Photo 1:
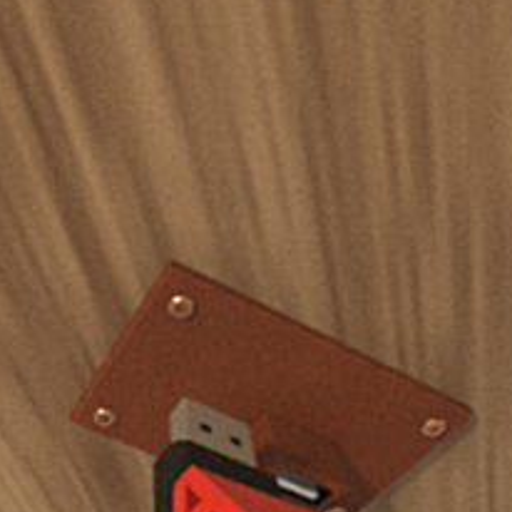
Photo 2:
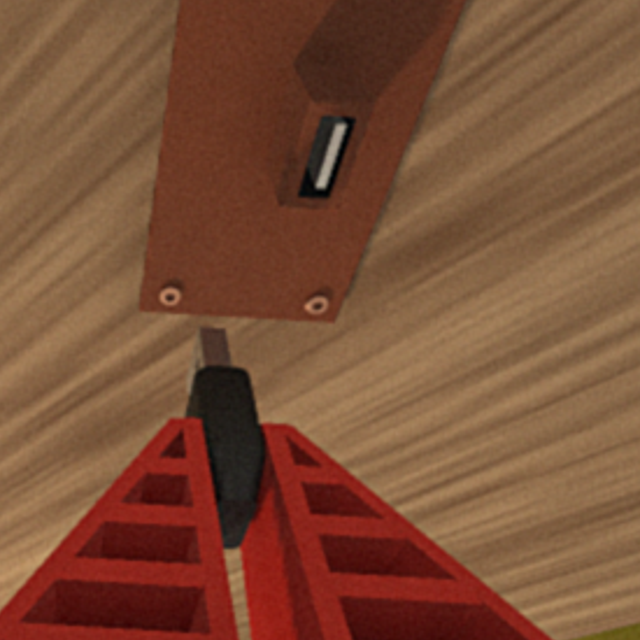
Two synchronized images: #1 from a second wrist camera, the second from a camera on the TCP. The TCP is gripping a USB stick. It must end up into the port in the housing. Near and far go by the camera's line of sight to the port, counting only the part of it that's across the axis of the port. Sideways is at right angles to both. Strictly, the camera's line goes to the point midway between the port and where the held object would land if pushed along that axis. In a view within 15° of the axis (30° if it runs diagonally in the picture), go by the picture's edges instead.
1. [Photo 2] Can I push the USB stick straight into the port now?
No. Move the USB stick 24 mm to the right and 21 mm nearer to the camera. Then push it straight in.

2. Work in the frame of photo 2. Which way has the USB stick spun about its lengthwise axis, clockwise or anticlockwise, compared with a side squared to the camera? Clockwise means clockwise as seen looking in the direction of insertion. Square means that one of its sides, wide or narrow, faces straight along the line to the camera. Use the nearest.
Clockwise
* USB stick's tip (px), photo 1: (209, 420)
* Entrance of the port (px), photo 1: (299, 488)
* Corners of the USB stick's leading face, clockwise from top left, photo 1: (184, 395), (249, 424), (232, 443), (168, 415)
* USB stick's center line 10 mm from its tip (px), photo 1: (214, 464)
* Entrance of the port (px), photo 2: (325, 159)
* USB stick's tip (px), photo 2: (205, 354)
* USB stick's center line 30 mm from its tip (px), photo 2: (226, 504)
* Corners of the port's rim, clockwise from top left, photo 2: (321, 115), (357, 117), (329, 199), (296, 197)
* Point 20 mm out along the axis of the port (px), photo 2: (361, 234)
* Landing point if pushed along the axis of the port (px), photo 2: (199, 314)
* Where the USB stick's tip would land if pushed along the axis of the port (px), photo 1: (204, 380)

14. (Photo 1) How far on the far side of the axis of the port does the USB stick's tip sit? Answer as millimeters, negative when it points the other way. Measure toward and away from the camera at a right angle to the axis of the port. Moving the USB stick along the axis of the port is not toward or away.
-30

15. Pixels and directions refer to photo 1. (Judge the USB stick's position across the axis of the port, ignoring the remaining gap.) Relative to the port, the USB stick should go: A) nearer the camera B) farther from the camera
B

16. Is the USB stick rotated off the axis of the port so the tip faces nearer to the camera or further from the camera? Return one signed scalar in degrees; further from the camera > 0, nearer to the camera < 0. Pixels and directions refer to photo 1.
0

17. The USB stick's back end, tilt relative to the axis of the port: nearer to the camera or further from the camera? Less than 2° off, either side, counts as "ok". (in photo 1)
ok

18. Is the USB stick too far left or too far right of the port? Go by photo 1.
left

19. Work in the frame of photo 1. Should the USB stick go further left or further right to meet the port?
right
